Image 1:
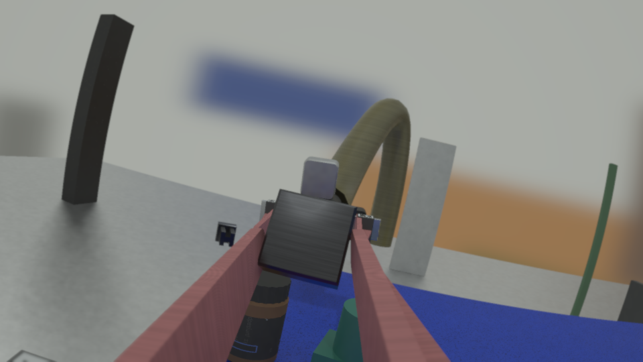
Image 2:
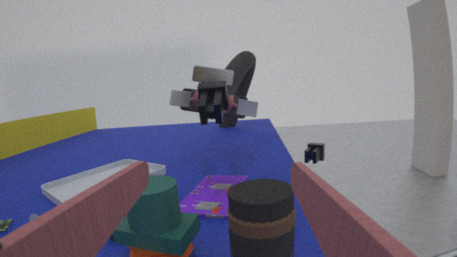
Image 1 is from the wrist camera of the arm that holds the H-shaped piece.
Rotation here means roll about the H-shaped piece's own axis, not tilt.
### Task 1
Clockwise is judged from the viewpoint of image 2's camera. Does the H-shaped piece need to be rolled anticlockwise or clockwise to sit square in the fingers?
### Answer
Clockwise

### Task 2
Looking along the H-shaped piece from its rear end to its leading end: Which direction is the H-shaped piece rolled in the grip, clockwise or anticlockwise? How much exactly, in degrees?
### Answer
Clockwise, 14°

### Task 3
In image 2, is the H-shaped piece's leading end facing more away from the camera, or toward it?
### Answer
Toward

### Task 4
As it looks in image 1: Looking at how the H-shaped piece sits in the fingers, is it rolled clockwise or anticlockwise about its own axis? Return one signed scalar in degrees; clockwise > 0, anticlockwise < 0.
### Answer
14
